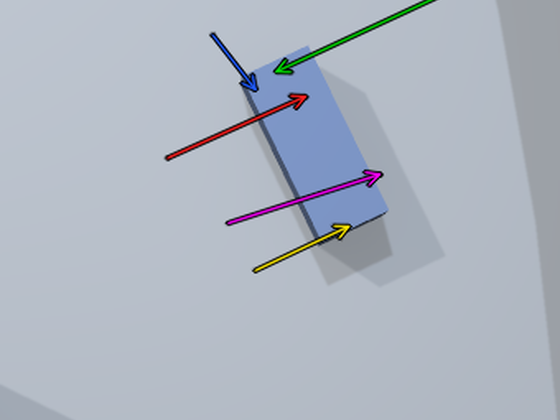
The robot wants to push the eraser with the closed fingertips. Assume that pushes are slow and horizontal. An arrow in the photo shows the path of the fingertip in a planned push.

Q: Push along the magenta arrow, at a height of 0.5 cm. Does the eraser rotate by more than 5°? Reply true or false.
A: true

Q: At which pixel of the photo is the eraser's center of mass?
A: (313, 147)

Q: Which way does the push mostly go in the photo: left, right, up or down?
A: right
